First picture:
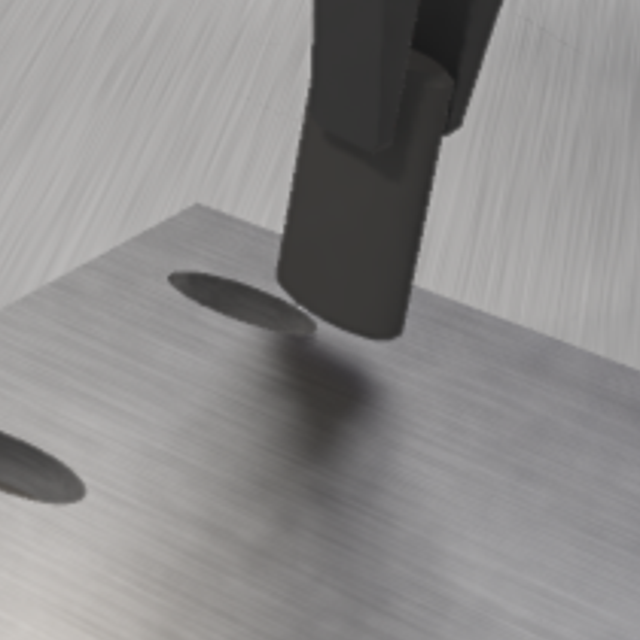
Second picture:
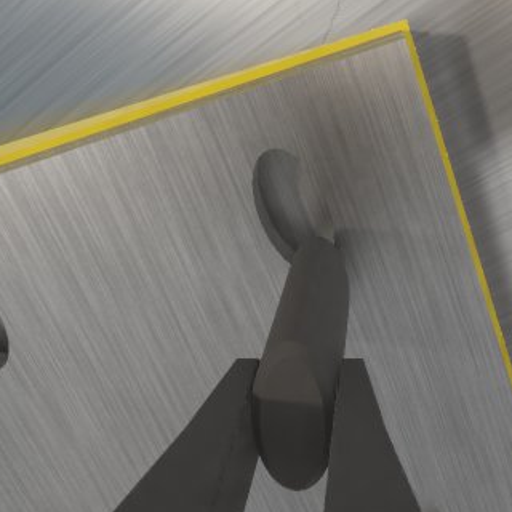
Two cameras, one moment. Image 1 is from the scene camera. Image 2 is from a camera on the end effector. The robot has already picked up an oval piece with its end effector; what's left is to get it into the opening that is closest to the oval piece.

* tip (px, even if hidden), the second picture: [319, 292]
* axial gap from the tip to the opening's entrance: 3.8 mm
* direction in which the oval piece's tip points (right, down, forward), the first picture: [-0.11, 0.94, 0.31]
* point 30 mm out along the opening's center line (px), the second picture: [269, 296]
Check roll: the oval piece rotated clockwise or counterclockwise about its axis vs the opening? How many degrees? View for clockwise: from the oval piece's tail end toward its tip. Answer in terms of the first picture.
clockwise, 18.0°
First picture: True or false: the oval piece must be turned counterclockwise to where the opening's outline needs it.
True
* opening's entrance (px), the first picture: [241, 301]
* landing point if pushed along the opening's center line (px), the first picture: [330, 338]
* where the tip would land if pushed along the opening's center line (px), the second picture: [320, 282]
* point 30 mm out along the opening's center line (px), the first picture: [285, 85]
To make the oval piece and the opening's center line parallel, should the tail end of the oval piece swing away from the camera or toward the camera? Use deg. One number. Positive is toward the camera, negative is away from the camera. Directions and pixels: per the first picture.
-0.8
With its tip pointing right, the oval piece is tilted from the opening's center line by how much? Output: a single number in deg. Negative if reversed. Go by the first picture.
1.4
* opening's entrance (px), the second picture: [293, 212]
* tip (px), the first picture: [336, 311]
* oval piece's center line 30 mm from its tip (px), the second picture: [297, 400]
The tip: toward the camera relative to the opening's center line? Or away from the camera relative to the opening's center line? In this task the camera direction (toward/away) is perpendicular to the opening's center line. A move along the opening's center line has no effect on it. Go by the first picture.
toward
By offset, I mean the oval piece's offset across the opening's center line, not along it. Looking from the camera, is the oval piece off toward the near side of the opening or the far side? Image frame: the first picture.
Near side
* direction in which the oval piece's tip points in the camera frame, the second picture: [0.00, -0.33, 0.94]
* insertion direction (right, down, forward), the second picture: [-0.03, -0.34, 0.94]
